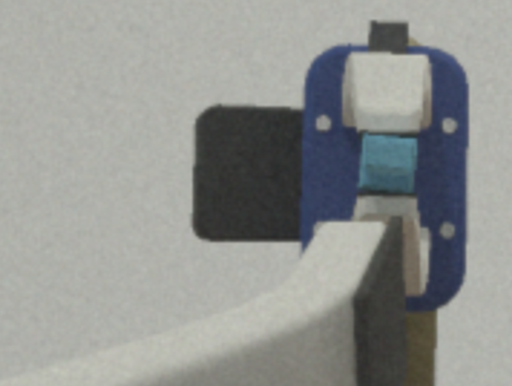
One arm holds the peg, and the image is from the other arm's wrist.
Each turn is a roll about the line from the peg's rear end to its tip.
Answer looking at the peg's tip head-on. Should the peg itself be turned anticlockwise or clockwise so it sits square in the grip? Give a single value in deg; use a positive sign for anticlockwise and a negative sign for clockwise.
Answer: 4
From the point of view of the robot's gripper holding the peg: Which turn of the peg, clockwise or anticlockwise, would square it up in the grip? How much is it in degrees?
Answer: clockwise, 4 degrees
